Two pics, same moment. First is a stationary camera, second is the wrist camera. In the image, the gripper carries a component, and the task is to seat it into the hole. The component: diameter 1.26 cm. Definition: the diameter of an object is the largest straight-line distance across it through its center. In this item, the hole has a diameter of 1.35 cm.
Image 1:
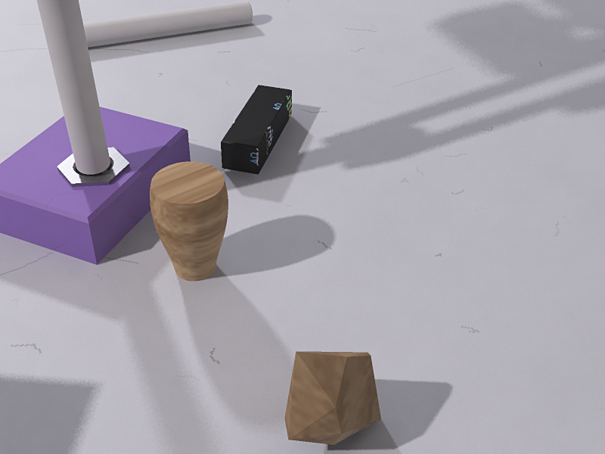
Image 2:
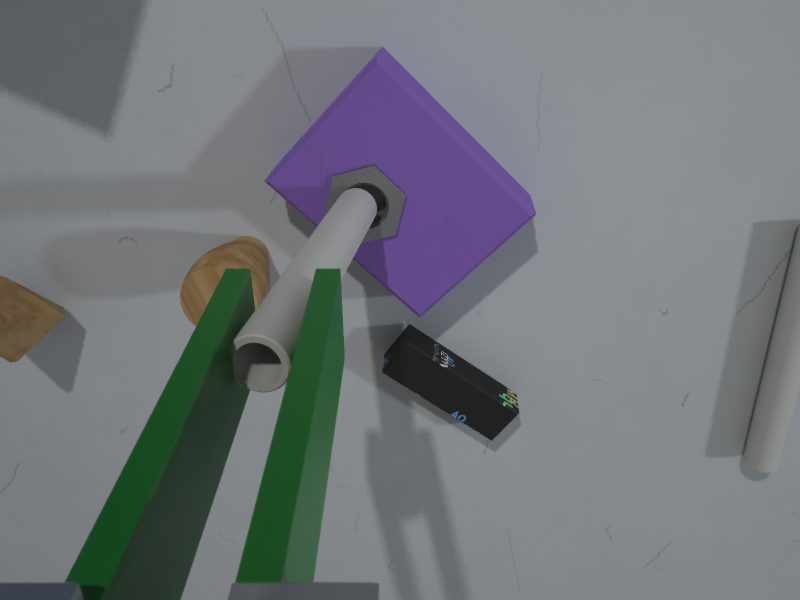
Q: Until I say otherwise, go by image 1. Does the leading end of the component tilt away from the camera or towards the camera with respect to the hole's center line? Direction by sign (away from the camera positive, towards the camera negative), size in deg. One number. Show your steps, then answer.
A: If it were straight, the component would be seen about 57° from end-on
It's seen about 53° from end-on
Its rear end leans 57 - 53 = 4° towards the camera, so its leading end points away from the camera
Final answer: 4
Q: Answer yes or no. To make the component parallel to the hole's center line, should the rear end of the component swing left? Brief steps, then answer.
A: Leading end at (93, 163)
50 mm back along its center line: (67, 45)
If it were straight, that would be at (71, 39)
The difference has a component of 4.5 px left
At about 3.11 px/mm, that's 4.5 / 3.11 = 1.4 mm
Its rear end leans asin(1.4 / 50) = 2° that way, so its leading end points right
Final answer: no
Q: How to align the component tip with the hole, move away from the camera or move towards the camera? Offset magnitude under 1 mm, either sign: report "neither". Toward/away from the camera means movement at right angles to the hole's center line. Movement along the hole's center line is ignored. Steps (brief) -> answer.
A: Image 1: leading end at (93, 163), hole at (93, 164)
Image 2: leading end at (356, 207), hole at (364, 206)
Let g be the gap along the axis, d the offset away from image 1's camera, and s the offset to the right in image 1
s ≈ 0.0 mm
In image 1 it looks 0.4 mm out along the axis: 0.84 g + 0.55 d = 0.4
In image 2 it looks -2.1 mm across the axis (right is positive): 0.97 d + 0.26 s = -2.1
Solving: g = 1.9 mm, d = -2.2 mm
Final answer: away
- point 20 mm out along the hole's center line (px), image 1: (85, 118)
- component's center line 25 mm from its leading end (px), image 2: (339, 234)
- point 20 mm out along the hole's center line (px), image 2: (357, 229)
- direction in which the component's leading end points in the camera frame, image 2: [0.13, -0.42, 0.90]
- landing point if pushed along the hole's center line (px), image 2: (357, 205)
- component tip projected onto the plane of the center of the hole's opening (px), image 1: (94, 168)
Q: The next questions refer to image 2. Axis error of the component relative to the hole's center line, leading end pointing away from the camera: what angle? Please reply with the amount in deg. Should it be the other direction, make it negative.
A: 0
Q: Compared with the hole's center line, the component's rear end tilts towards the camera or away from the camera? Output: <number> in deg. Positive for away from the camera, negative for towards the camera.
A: 0
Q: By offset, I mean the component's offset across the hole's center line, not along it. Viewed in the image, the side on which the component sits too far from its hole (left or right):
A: Left
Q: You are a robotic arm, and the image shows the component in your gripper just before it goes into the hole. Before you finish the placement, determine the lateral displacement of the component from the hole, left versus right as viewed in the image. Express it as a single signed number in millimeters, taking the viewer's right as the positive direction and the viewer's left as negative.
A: -2.1 mm
